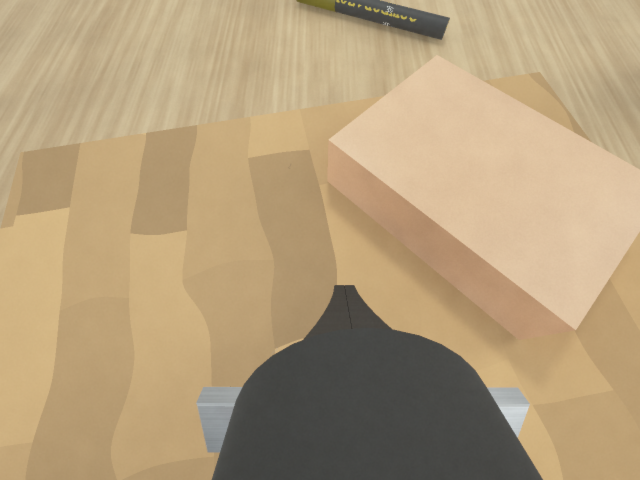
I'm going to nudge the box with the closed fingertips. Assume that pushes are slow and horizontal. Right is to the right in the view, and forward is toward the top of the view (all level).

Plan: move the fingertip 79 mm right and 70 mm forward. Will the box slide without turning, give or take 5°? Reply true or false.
true

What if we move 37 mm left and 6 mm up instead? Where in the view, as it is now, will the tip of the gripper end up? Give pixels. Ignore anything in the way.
(263, 290)

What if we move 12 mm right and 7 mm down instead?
(367, 296)
